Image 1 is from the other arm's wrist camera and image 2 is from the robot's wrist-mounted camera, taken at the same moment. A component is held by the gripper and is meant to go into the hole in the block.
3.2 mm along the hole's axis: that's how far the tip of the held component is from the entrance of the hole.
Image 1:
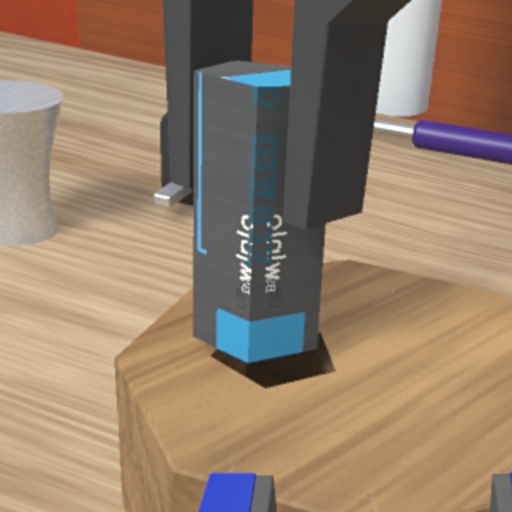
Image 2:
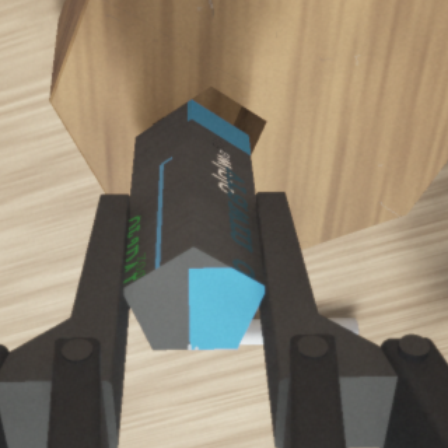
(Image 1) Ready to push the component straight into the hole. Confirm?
Not yet. Tilt the component's tail end 5.3° towards the camera, pivoting on its tip. Shift the component 4.0 mm right and 1.9 mm towards the camera. Then slide it straight in.
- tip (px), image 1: [257, 334]
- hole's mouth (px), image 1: [276, 353]
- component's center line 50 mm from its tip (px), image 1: [267, 88]
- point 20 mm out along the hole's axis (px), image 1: [280, 267]
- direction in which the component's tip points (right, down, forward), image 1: [-0.08, 0.88, 0.46]
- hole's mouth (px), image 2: [209, 138]
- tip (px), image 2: [192, 152]
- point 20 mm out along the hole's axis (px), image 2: [217, 191]
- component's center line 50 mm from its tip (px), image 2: [194, 296]
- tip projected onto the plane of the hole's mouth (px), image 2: [191, 144]
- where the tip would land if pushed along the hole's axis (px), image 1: [257, 347]

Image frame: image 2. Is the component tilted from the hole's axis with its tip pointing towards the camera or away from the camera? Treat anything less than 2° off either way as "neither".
away

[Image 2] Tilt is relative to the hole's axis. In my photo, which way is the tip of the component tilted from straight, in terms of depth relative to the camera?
Away from the camera
